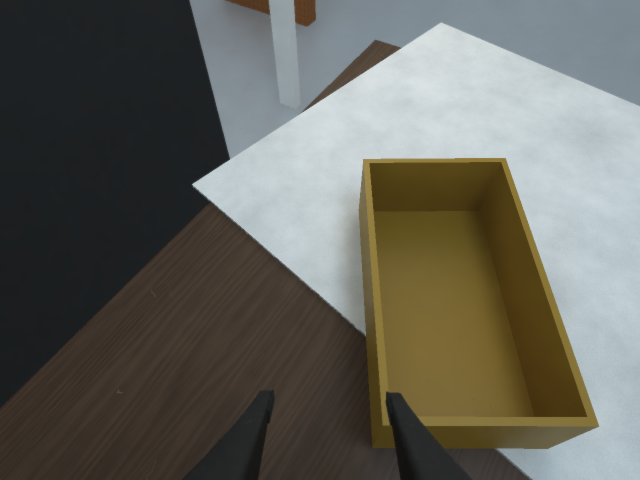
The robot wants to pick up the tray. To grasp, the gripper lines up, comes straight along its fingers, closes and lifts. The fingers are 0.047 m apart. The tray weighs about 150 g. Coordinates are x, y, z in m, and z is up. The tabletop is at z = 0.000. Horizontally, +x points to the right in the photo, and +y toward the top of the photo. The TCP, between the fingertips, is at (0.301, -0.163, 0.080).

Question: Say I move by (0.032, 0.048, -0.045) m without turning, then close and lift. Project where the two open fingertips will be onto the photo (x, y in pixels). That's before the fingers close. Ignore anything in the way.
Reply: (342, 331) and (425, 333)

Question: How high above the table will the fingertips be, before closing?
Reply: 0.036 m

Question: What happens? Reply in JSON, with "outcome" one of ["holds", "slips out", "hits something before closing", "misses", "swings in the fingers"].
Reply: {"outcome": "holds"}
